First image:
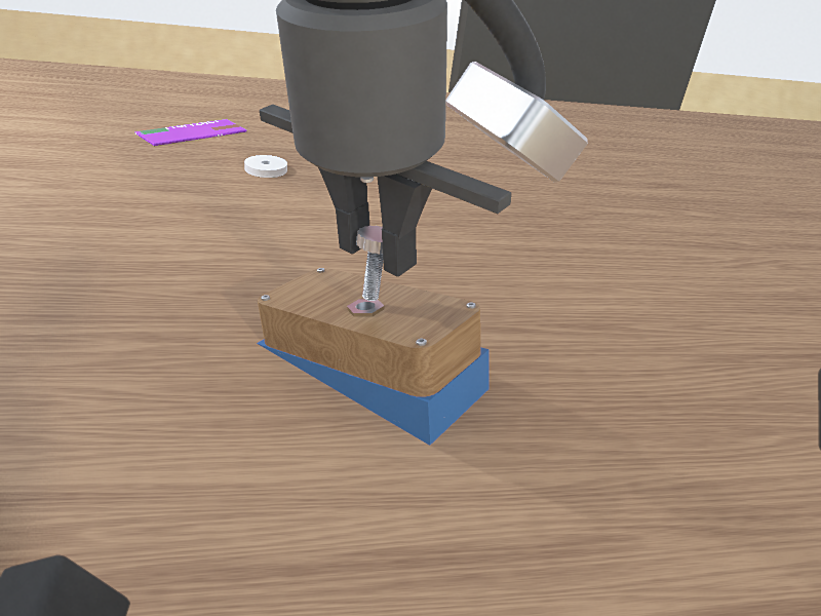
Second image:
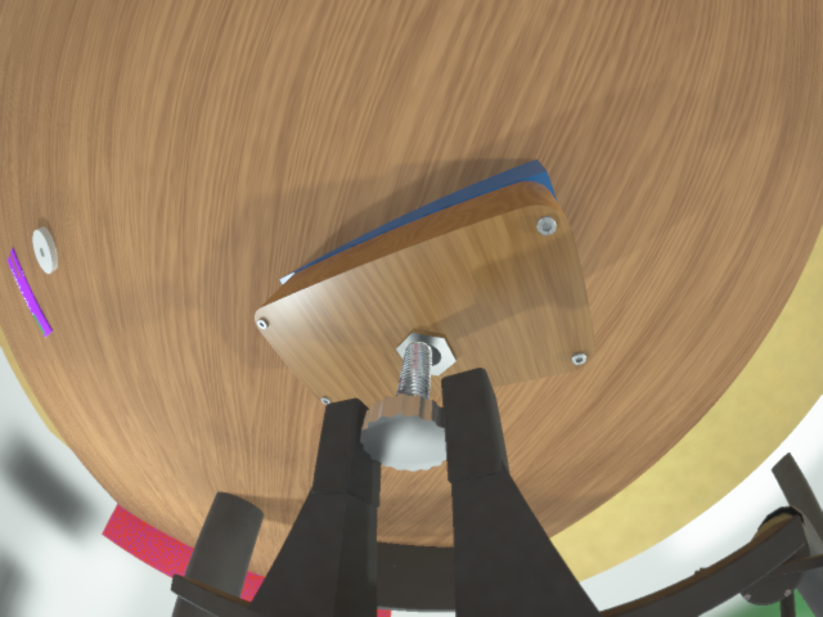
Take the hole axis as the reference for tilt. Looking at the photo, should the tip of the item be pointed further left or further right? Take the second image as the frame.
It should be pointed further right.
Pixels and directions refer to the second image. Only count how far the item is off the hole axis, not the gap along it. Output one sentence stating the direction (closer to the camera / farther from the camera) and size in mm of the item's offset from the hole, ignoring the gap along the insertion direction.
The item is 3.3 mm closer to the camera.
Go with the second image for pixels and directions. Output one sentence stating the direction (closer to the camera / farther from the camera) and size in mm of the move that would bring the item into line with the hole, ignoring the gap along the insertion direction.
Move it 3.3 mm farther from the camera.
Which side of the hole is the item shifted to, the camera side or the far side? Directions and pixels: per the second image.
The camera side, 3.3 mm.
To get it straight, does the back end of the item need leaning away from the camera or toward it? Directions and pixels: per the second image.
Away from the camera
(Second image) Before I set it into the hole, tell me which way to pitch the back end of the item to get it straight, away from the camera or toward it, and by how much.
Away from the camera by 10°
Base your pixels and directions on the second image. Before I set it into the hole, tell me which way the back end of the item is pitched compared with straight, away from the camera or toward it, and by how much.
Toward the camera by 10°
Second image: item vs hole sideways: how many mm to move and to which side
2.3 mm, right
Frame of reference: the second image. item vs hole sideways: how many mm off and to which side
2.3 mm, left
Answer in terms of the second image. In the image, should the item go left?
No
